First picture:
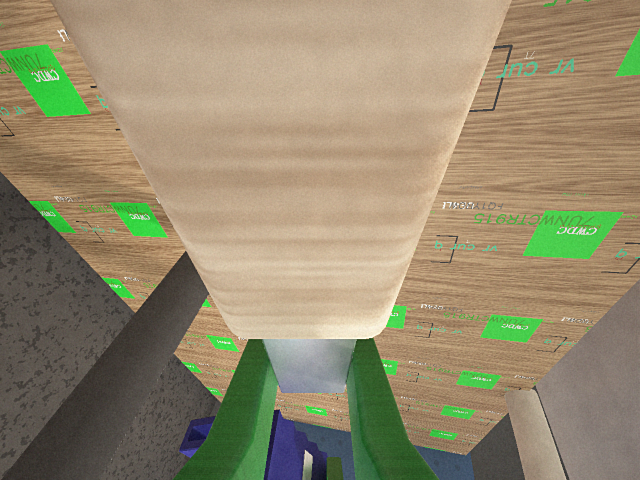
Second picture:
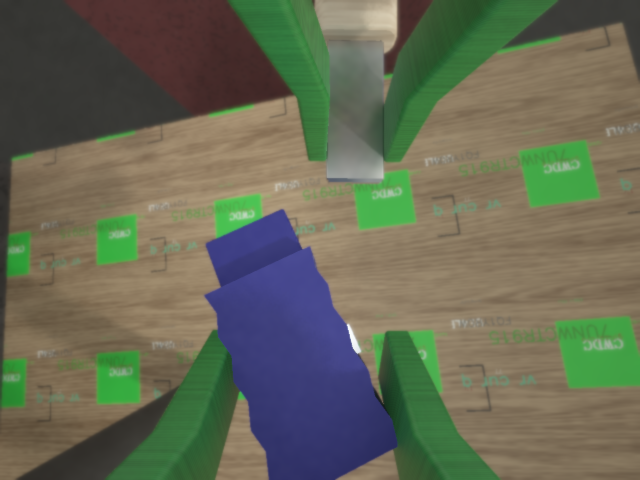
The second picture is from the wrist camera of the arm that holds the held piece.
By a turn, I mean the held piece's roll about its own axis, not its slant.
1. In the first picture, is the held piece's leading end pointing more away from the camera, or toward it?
Toward
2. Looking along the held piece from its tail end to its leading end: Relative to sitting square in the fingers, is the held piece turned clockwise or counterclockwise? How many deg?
Counterclockwise, 3 degrees
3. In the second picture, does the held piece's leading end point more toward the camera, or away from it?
Away
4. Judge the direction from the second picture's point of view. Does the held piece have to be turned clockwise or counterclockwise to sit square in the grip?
Clockwise
